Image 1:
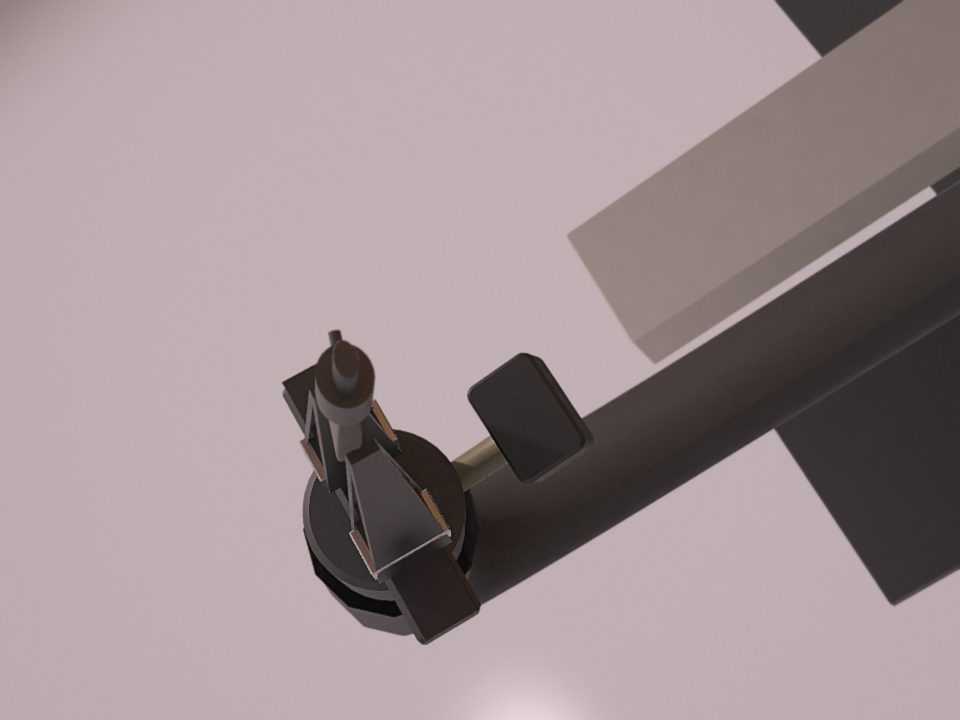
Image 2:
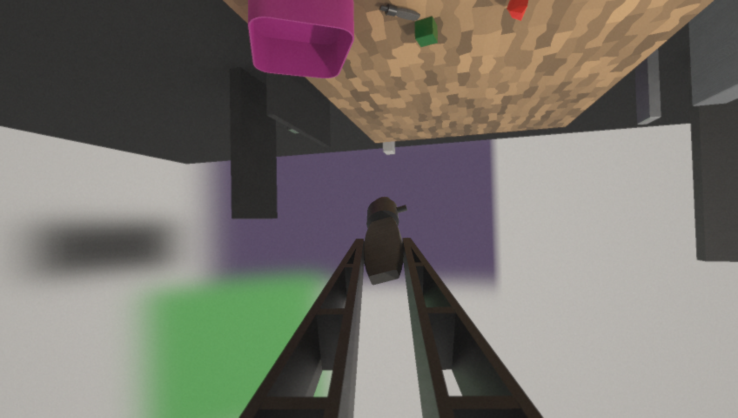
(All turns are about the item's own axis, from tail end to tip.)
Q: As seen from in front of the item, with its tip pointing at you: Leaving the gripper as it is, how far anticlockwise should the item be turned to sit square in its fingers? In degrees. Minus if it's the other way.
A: 17
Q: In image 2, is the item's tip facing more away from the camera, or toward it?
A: Away
